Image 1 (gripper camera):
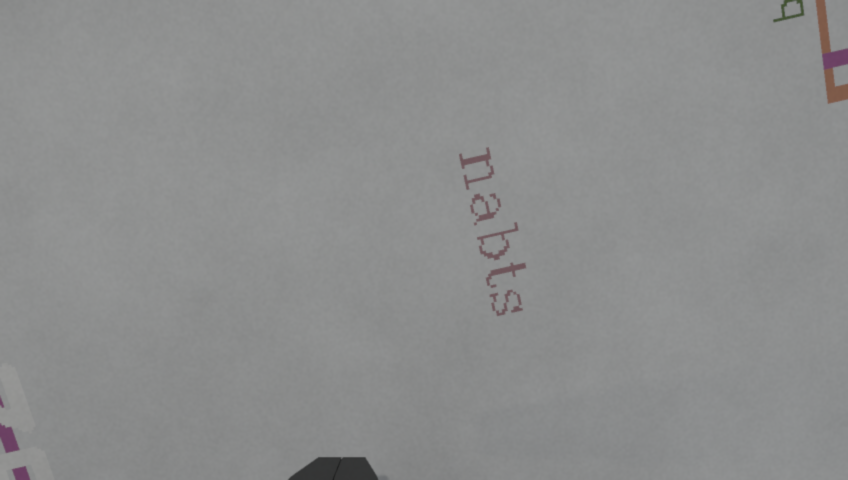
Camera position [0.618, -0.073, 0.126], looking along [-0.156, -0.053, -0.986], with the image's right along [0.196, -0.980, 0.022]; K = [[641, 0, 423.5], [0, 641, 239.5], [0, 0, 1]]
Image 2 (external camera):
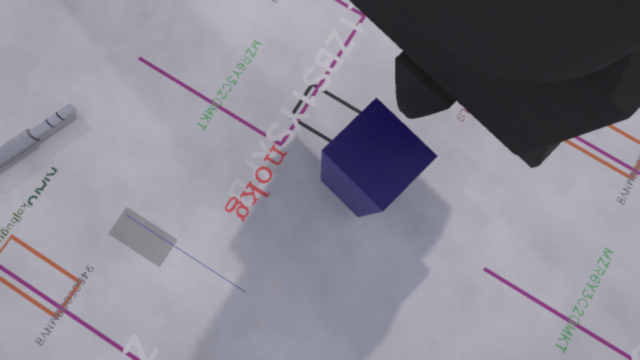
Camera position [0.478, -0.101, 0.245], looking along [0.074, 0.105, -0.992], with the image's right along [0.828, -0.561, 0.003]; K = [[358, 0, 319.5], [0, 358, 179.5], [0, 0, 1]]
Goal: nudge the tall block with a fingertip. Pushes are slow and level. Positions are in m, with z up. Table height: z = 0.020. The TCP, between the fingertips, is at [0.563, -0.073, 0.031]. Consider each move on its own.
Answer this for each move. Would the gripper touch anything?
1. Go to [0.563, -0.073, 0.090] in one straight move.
No.
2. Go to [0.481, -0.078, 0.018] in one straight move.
Yes.
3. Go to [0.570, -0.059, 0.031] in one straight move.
No.
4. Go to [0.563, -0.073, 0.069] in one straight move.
No.
